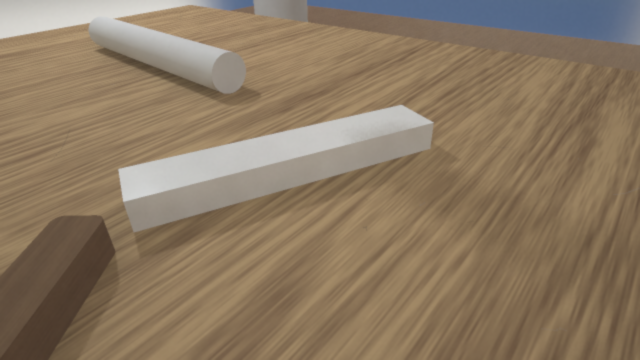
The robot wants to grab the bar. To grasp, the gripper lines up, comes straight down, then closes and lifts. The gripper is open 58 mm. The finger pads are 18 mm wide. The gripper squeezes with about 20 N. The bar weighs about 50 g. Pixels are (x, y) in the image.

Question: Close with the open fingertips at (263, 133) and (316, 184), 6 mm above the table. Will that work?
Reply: Yes
